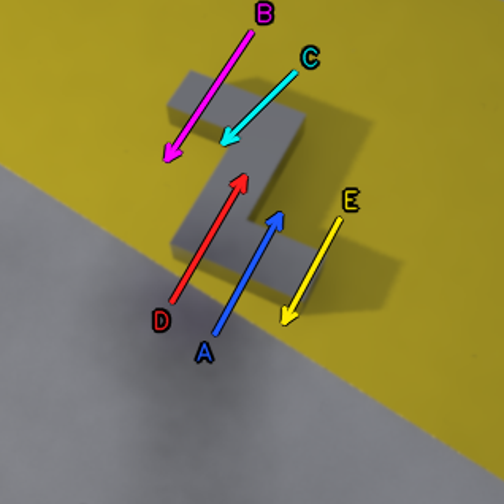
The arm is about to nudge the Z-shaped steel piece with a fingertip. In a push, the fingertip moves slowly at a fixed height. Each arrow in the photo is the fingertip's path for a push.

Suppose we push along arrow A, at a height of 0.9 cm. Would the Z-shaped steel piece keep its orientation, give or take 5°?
No.
